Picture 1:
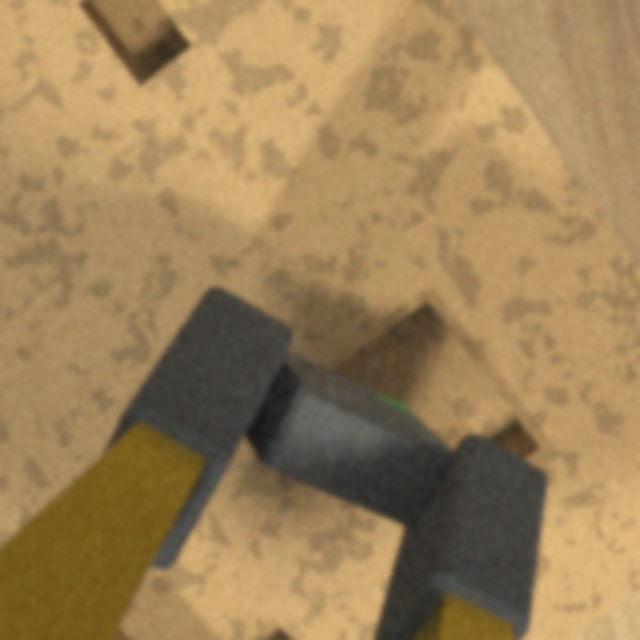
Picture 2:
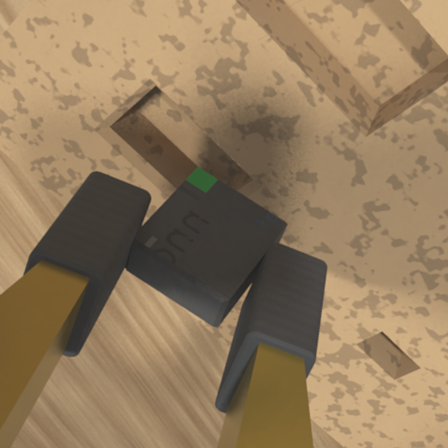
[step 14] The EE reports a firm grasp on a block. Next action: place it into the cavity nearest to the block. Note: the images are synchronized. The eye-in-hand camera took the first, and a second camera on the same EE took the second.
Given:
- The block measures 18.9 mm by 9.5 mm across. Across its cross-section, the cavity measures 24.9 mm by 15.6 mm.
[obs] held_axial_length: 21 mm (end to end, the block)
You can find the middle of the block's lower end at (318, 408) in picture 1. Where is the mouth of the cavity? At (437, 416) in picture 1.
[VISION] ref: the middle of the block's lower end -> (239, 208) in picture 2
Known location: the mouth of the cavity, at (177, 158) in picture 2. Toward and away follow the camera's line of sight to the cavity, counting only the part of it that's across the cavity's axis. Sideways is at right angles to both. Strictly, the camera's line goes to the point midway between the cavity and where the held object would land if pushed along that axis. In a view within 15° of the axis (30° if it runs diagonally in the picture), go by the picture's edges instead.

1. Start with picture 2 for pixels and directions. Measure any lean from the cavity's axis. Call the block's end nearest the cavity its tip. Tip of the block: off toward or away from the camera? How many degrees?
Toward, 9.8°

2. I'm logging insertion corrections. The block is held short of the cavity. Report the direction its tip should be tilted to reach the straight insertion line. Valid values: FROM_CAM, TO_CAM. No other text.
FROM_CAM

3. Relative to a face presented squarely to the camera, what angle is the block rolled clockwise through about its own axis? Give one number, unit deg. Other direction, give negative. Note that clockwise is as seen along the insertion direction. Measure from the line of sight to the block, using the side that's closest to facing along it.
-12.0

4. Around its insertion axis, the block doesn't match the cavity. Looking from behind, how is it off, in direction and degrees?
Counter-clockwise by 24.1°

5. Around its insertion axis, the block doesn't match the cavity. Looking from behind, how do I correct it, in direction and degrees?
Clockwise by 24.1°
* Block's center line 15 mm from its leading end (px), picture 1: (349, 445)
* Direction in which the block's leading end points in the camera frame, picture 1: [-0.41, -0.23, 0.88]
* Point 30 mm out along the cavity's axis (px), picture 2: (102, 261)
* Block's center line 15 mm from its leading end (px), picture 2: (192, 263)
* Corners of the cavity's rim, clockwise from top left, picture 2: (105, 131), (151, 90), (250, 184), (200, 219)
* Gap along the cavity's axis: 9 mm
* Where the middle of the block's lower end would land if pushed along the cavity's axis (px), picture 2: (255, 180)
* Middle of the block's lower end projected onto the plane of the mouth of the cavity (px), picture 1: (317, 385)
